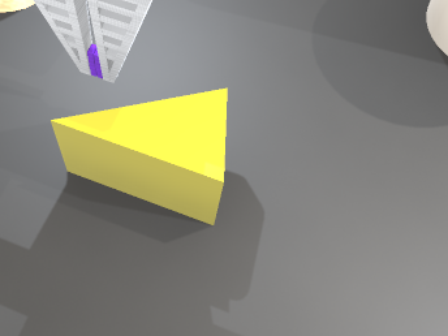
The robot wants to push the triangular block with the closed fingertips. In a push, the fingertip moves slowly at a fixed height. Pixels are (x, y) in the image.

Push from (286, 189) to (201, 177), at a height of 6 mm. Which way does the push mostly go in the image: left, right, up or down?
left

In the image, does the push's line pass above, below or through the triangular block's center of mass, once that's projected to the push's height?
Through it

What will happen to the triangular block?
It slides along with almost no turn.
